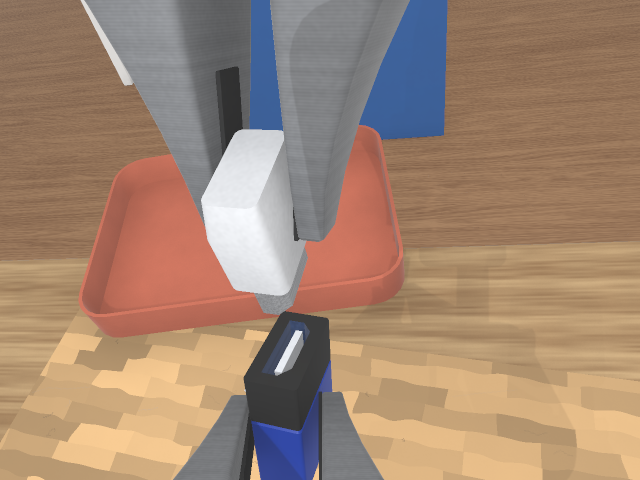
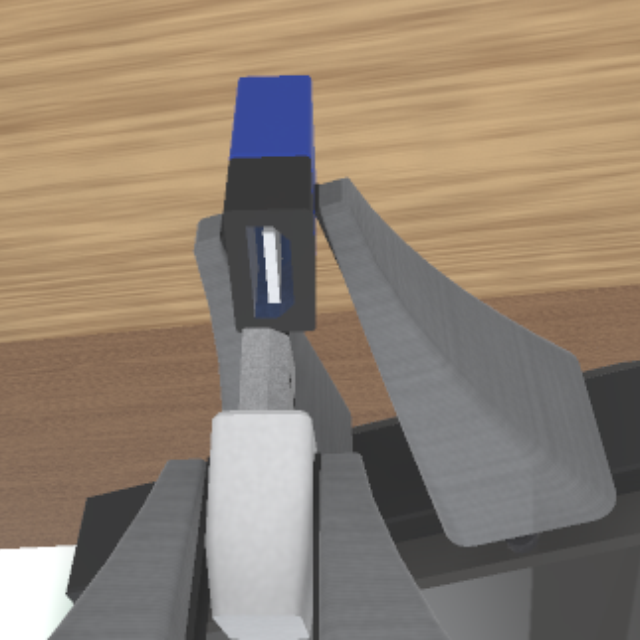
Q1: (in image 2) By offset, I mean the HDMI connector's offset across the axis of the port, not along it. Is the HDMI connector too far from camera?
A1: No
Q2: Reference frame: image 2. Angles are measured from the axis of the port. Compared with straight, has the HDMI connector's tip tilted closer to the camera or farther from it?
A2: Closer to the camera.
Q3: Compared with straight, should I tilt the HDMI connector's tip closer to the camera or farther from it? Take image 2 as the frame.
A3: Farther from the camera.
